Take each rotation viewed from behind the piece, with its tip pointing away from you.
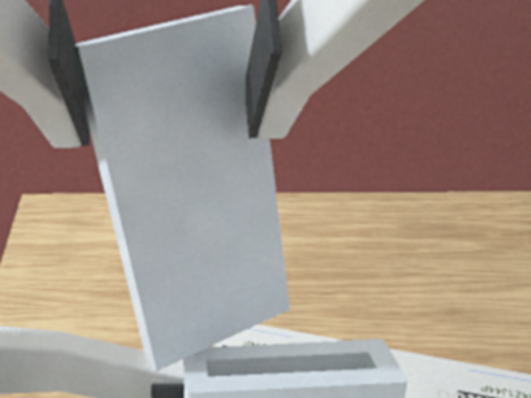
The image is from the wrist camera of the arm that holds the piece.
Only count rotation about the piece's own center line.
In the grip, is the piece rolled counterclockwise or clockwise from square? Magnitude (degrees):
counterclockwise, 26°

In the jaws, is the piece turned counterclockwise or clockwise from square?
counterclockwise
